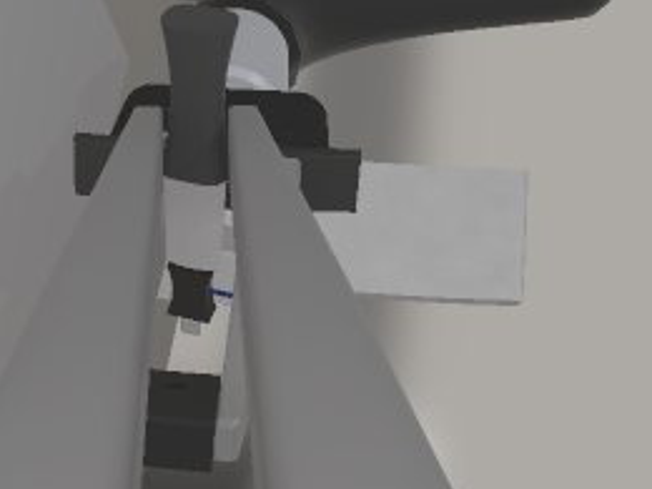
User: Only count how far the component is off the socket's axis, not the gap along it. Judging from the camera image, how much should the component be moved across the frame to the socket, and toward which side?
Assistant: 3 mm toward the left
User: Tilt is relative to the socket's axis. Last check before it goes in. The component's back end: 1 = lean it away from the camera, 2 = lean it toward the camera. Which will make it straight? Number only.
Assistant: 1
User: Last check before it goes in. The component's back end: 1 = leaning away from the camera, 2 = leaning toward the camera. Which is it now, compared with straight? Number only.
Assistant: 2
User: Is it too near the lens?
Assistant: Yes
